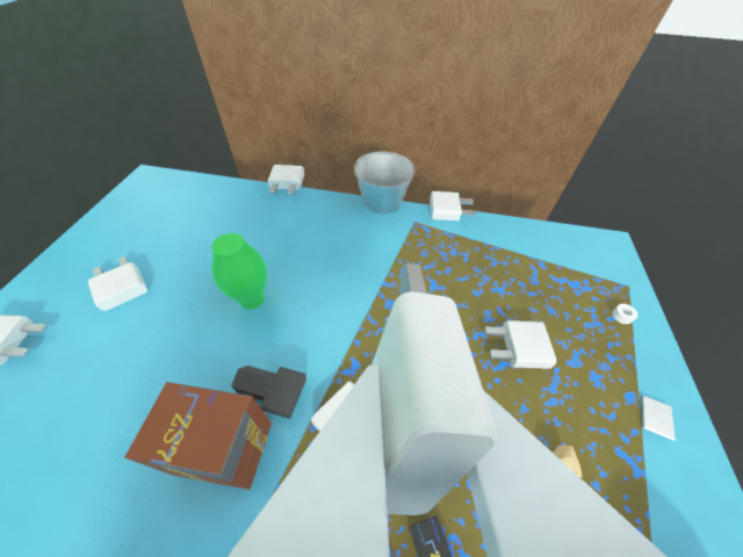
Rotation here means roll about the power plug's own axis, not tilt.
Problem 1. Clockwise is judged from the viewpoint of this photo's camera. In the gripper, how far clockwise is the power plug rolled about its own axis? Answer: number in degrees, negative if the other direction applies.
+12
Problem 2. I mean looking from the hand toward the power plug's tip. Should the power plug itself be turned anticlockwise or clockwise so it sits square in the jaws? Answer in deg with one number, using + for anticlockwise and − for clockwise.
+12
